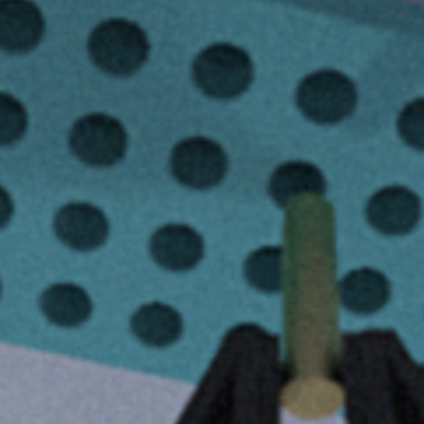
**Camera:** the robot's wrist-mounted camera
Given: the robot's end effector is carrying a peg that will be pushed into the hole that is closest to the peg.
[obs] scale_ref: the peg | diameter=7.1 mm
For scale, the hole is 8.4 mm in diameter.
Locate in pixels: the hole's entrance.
(297, 187)
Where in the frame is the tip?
(309, 214)
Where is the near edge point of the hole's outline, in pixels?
(297, 161)
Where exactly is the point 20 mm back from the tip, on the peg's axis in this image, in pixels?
(310, 314)
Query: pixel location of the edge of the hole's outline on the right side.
(327, 186)
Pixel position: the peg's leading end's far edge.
(309, 234)
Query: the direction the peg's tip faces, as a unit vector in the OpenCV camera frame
[0.00, -0.71, 0.70]
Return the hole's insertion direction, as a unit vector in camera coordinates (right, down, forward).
[0.00, -0.61, 0.79]
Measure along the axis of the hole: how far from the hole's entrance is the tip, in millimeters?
8 mm
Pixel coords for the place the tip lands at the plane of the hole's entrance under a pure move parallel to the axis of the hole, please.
(308, 187)
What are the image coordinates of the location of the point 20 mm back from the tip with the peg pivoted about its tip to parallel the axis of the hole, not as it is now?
(311, 296)
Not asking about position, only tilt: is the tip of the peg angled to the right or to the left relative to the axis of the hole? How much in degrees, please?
0 deg
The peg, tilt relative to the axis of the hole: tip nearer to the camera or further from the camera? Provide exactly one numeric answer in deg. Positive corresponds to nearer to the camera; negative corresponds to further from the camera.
+8
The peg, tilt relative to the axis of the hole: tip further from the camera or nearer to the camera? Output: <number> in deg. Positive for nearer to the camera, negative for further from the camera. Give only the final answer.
+8
